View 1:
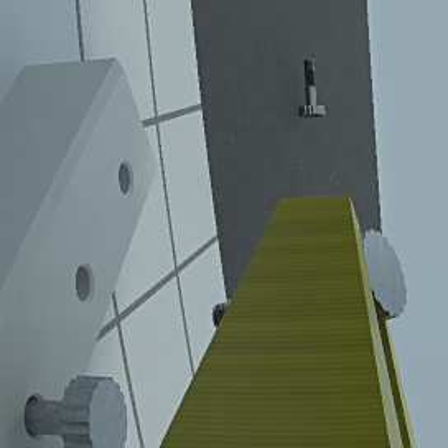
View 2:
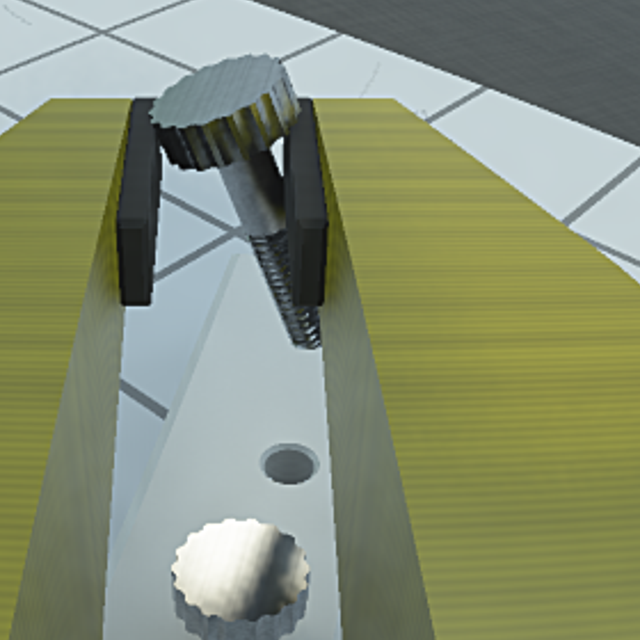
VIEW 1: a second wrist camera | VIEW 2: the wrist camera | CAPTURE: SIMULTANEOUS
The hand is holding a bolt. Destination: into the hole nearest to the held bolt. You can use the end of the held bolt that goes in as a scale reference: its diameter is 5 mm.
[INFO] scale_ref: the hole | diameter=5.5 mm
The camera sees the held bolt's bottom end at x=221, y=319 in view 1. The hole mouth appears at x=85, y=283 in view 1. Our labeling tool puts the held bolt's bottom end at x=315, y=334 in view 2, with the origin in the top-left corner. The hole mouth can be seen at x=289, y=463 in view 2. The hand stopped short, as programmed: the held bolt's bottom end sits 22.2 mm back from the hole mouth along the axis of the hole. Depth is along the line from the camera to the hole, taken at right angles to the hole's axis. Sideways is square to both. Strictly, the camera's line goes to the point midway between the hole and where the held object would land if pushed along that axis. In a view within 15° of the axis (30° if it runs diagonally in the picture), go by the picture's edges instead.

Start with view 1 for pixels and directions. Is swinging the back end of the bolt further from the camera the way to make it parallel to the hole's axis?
yes
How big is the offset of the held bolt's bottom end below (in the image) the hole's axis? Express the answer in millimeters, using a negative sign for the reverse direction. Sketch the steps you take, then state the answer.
Tip at x=221, y=319, hole at x=85, y=283
Gap along the axis ≈ 22.2 mm
Pushed straight in, it lands at x=82, y=319
Its miss has a component of 36.0 px toward the bottom of the picture
Scale that way ≈ 6.53 px/mm
Offset = 36.0 / 6.53 = 5.5 mm
Final answer: +5.5
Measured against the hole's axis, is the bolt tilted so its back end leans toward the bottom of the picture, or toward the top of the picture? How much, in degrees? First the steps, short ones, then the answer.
Tip at x=221, y=319
20 mm back along its center line: x=342, y=285
If it were straight, that would be at x=361, y=314
The difference has a component of 29.8 px toward the top of the picture
At about 7.28 px/mm, that's 29.8 / 7.28 = 4.1 mm
Its back end leans asin(4.1 / 20) = 12° that way, so its tip points toward the bottom of the picture
Final answer: 12° up
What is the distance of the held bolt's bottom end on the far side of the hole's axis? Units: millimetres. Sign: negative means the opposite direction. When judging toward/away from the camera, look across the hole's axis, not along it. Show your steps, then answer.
View 1: tip at x=221, y=319, hole at x=85, y=283
View 2: tip at x=315, y=334, hole at x=289, y=463
Let g be the gap along the axis, d the offset away from view 1's camera, and s the offset downward in view 1
s ≈ 5.5 mm
In view 1 it looks 19.1 mm out along the axis: 0.89 g + 0.45 d - 0.01 s = 19.1
In view 2 it looks 1.9 mm across the axis (right is positive): 0.84 d + 0.55 s = 1.9
Solving: g = 22.2 mm, d = -1.3 mm
Final answer: -1.3
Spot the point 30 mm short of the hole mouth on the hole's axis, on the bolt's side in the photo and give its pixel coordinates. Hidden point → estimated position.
x=275, y=279
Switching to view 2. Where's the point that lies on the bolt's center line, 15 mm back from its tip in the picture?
x=262, y=202
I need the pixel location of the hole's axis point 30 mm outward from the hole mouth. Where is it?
x=300, y=231
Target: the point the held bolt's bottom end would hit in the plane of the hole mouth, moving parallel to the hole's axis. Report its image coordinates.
x=305, y=499
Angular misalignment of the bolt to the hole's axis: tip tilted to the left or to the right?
right
